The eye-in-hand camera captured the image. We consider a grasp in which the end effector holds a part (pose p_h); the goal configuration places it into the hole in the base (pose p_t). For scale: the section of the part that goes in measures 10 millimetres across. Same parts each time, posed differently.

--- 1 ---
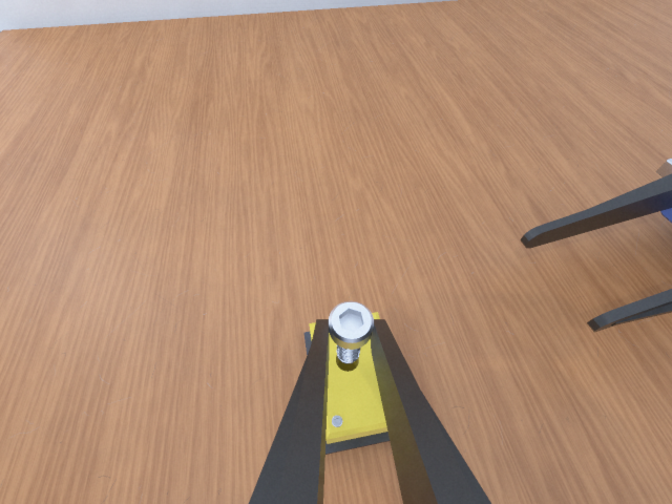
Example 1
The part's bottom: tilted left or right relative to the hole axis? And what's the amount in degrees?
0°

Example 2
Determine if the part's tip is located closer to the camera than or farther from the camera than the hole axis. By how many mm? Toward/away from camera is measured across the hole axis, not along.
0.0 mm
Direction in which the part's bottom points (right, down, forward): [0.00, 0.56, 0.83]
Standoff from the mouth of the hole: 9.9 mm

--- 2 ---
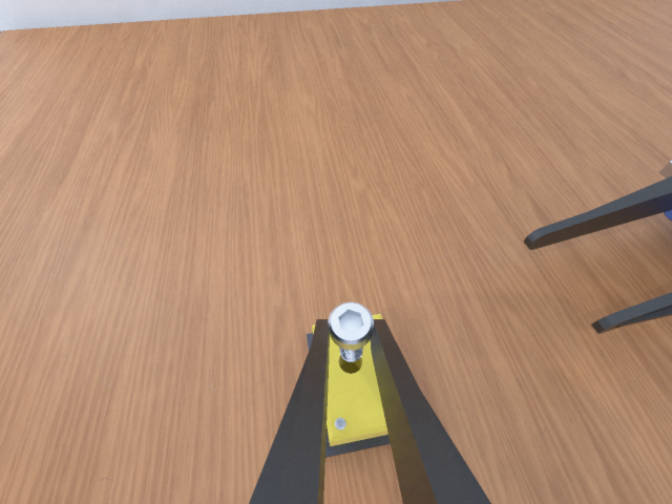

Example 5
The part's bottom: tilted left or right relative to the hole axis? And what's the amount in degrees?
Right, 2°

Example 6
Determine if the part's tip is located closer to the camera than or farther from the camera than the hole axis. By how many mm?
Farther, 1.6 mm
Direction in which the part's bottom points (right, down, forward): [0.05, 0.53, 0.85]
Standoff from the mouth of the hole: 9.9 mm
